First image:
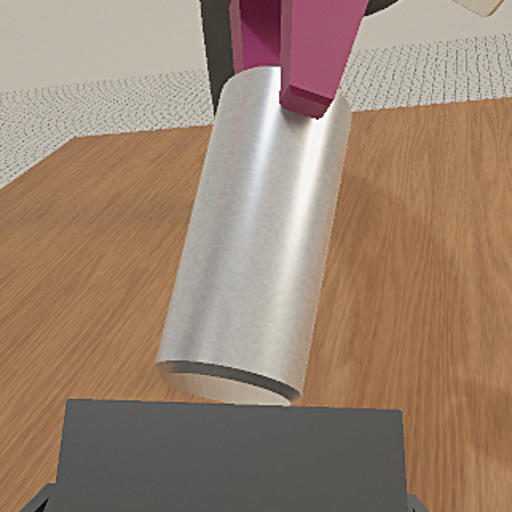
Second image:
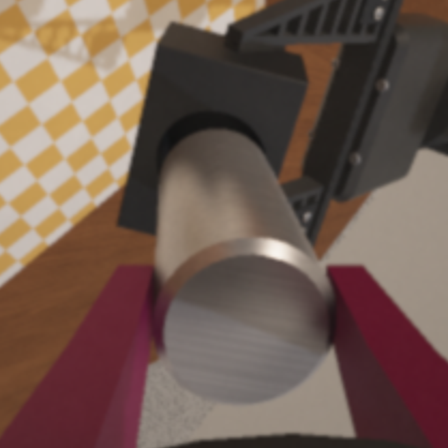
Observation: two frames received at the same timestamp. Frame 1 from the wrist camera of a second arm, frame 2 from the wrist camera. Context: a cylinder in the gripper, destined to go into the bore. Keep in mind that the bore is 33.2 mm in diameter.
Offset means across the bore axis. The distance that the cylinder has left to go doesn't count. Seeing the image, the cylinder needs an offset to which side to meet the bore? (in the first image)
The right
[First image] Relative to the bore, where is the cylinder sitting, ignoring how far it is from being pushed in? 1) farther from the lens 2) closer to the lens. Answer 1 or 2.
2
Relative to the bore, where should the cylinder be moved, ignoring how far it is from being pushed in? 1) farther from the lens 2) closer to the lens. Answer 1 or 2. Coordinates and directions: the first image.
1
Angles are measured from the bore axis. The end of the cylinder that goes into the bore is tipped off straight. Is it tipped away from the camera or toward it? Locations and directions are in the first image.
away
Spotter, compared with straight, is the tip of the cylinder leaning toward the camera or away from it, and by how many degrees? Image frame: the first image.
Away from the camera, 6°
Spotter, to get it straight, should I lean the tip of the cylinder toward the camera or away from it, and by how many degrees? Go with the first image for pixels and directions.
Toward the camera, 6°
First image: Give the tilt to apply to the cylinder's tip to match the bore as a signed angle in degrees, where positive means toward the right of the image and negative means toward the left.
+10°
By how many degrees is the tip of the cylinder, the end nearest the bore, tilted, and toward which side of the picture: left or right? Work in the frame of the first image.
10° to the left
